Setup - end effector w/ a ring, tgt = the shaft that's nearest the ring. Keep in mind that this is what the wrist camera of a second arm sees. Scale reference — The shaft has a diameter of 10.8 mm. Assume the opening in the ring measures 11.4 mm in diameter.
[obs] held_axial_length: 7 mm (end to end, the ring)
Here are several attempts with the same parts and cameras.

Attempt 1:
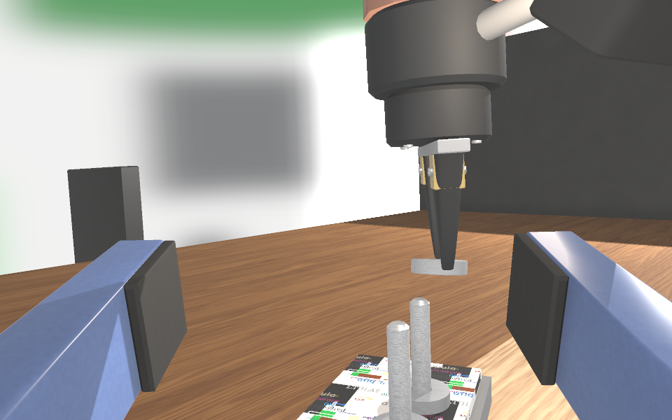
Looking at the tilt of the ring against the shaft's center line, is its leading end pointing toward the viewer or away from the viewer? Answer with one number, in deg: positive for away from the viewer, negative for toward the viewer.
-8.8

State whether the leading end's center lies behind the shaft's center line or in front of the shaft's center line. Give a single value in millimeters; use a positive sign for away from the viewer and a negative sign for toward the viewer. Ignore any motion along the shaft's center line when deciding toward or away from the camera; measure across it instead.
8

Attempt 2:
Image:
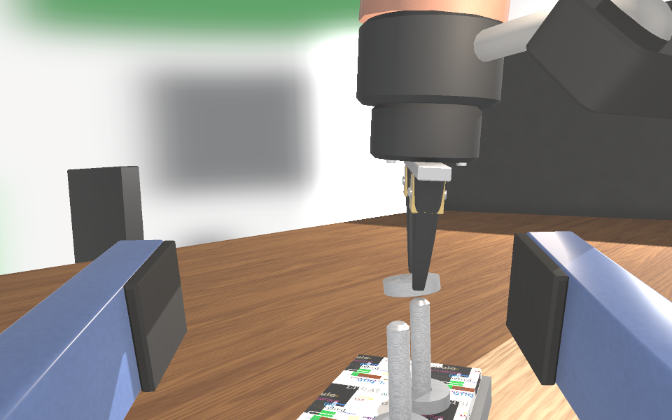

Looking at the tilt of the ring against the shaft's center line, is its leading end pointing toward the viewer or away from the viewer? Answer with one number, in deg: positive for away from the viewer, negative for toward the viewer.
-3.5

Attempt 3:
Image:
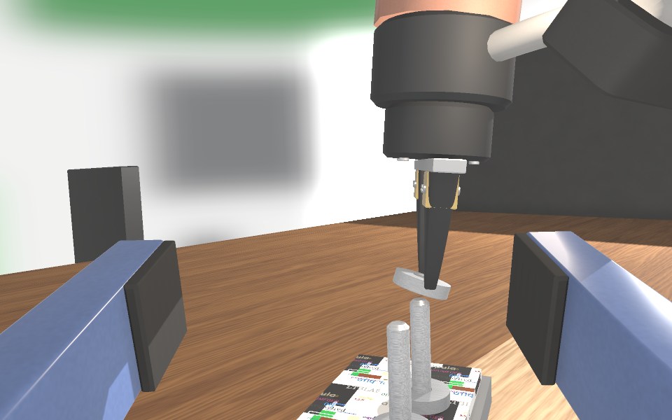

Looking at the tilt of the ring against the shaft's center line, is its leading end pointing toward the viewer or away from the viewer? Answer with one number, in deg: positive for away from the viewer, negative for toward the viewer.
-5.6

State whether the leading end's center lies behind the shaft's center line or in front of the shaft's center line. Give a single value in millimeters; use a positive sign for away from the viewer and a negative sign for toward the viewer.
0
